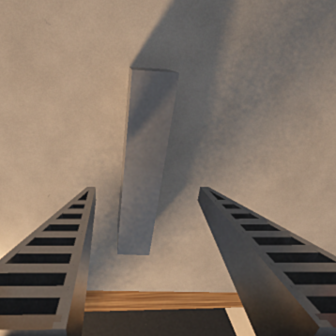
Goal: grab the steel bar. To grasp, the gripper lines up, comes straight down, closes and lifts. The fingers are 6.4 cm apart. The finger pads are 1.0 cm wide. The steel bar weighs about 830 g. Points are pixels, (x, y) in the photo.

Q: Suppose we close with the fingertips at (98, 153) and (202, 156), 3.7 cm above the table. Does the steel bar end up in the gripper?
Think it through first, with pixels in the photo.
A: Way in: clear.
Between the pads: nothing. They close 0.9 cm short of it.
Answer: No.
